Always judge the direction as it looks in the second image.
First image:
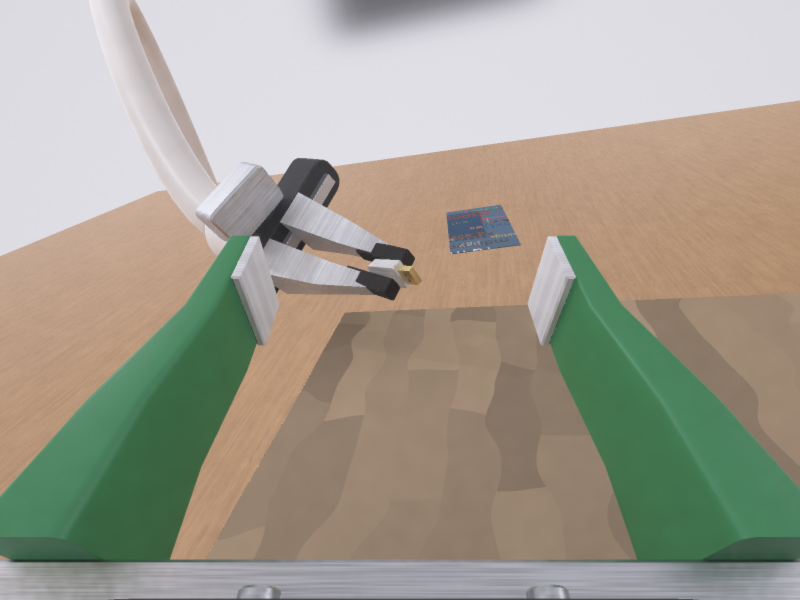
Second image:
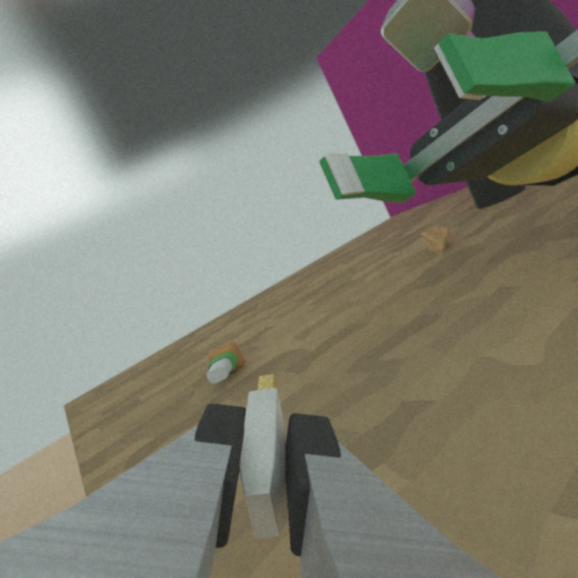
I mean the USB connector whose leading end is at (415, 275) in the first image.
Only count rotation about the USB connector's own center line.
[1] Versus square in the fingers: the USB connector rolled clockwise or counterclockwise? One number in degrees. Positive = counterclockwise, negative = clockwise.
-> 17
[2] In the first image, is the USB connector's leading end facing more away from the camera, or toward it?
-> toward
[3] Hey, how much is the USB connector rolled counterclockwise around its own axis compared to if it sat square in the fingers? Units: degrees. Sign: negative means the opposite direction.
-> 17
